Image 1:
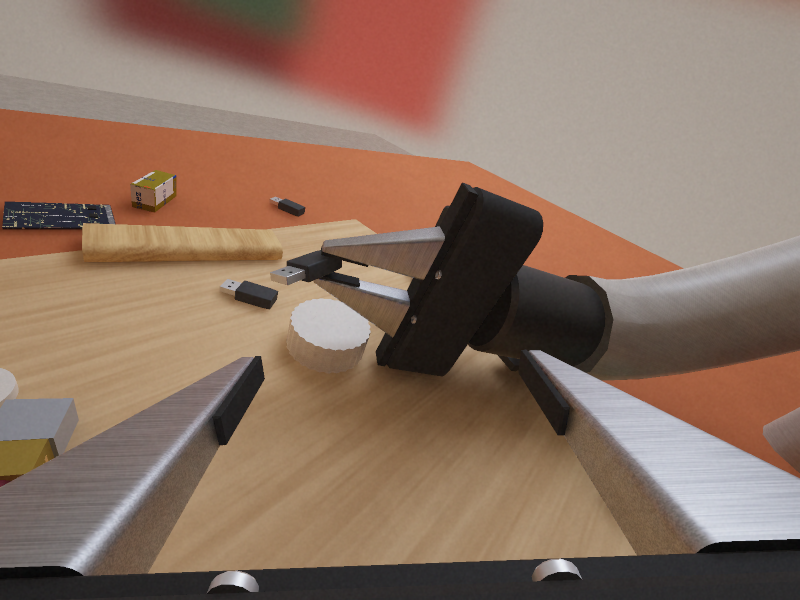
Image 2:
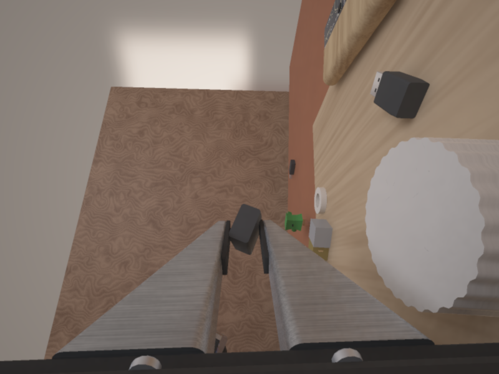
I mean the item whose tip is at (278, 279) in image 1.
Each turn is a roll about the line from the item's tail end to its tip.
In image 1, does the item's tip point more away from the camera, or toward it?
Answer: Toward

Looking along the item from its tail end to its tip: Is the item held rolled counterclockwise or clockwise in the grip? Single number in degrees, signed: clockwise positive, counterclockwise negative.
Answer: 24

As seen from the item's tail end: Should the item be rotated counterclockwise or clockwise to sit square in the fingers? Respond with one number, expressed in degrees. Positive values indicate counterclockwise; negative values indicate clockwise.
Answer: 24
